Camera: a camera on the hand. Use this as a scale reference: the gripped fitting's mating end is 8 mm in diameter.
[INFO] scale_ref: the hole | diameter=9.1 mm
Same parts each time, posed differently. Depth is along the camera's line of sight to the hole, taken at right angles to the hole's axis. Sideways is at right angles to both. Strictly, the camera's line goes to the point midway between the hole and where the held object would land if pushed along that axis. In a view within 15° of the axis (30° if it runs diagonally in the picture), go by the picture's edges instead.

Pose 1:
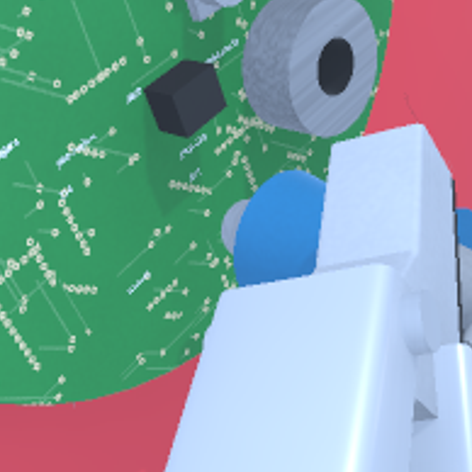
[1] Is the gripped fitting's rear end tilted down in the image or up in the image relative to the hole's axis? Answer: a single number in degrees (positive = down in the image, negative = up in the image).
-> -1
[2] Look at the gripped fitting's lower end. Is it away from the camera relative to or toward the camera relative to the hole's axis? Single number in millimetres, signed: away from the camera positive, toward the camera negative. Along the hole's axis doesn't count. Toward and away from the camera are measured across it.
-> -15.7

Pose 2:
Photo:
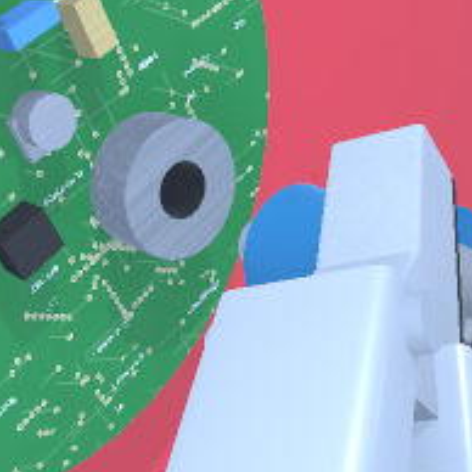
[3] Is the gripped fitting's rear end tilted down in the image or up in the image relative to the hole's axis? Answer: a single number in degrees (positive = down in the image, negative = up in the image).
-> -3
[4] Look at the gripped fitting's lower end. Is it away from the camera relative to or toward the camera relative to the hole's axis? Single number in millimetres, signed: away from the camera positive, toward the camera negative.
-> 1.5

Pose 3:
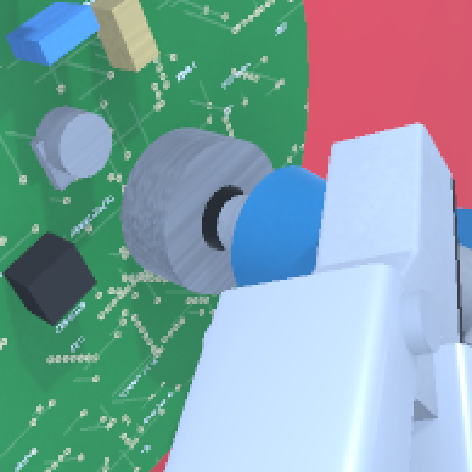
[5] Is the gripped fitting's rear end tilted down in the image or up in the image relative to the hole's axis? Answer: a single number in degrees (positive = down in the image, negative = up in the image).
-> 0
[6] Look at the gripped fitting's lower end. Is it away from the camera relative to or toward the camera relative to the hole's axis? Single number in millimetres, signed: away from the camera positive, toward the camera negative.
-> 0.0

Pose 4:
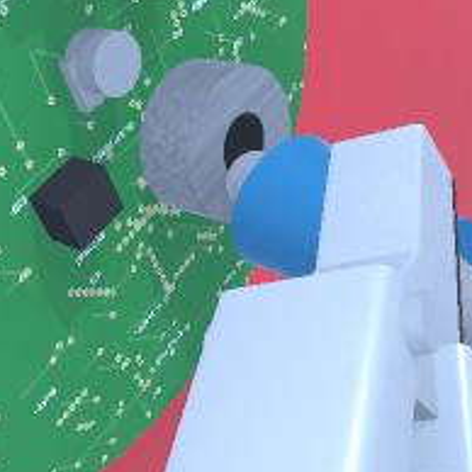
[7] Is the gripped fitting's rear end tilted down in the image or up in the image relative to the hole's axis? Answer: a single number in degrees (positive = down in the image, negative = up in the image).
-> 14

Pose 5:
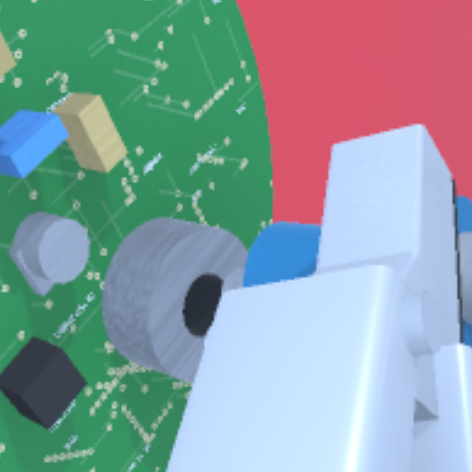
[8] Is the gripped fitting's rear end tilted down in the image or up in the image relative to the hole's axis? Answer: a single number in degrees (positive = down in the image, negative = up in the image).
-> -14
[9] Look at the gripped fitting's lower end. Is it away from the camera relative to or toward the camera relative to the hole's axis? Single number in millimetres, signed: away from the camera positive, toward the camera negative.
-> -1.2

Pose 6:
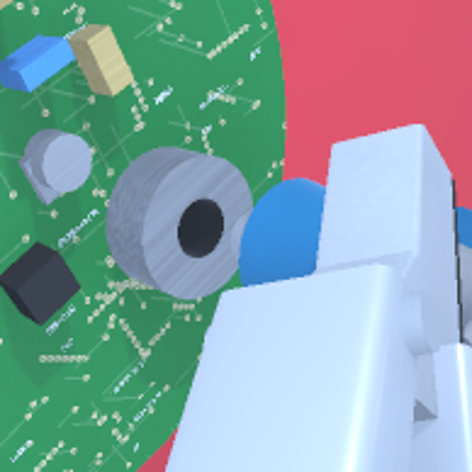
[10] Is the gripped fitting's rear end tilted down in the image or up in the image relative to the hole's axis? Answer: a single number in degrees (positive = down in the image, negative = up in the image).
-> -1
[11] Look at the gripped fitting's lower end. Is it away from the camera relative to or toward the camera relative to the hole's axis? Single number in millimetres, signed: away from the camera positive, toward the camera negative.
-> -1.3

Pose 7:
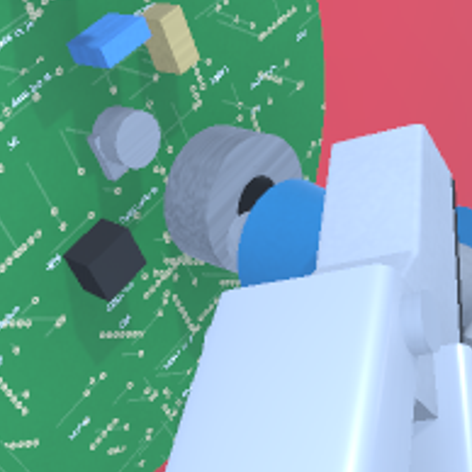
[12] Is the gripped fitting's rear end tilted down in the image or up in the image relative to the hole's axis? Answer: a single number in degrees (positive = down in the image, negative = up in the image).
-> -2
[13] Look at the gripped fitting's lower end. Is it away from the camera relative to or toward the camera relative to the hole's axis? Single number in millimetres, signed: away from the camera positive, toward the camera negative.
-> -9.6

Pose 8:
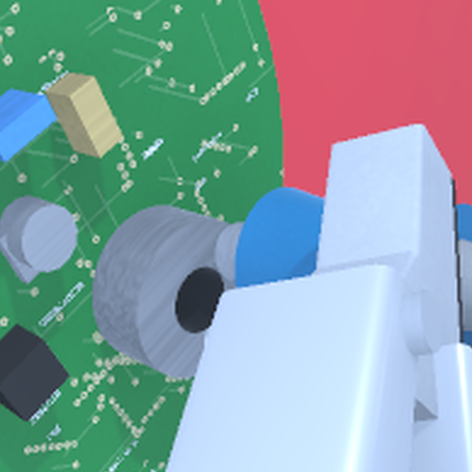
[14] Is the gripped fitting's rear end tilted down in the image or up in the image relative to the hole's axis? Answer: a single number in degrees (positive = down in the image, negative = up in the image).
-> -6
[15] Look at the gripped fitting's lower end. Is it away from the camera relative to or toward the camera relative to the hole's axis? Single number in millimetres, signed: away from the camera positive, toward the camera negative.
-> 2.1
